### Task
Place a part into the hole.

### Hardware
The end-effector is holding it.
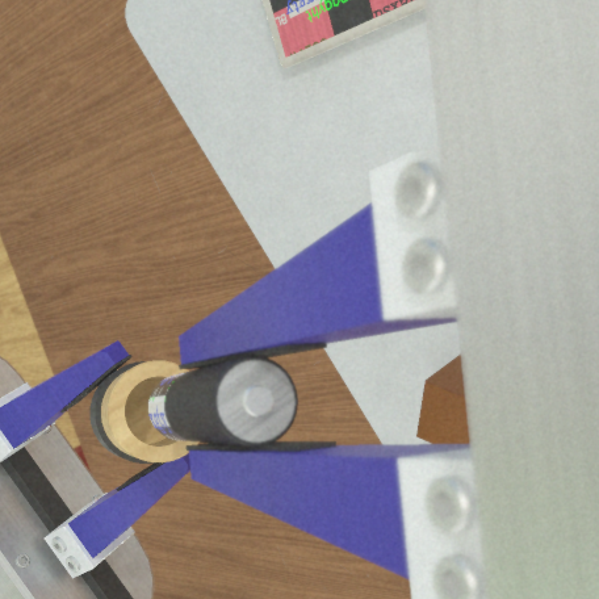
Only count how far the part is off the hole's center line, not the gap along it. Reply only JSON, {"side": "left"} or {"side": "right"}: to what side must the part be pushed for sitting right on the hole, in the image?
{"side": "left"}

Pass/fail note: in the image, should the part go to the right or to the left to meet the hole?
To the left

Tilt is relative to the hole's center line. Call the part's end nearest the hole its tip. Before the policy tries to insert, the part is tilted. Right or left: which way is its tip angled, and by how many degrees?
Left, 4 degrees
